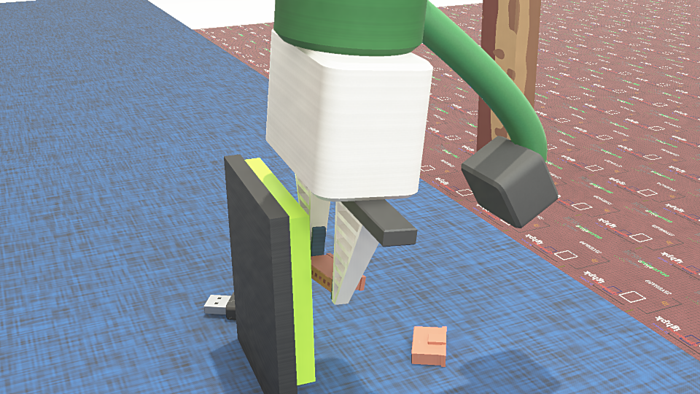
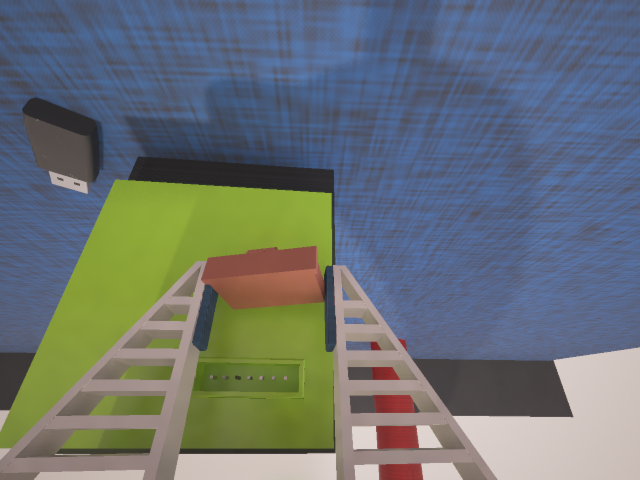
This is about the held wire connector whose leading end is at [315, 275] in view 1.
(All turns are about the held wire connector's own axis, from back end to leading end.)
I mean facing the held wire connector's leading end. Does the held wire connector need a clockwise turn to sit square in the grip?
Yes
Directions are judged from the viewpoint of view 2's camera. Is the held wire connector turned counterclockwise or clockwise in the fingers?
Clockwise
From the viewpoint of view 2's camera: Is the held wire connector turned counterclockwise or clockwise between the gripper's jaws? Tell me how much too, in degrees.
Clockwise, 2°
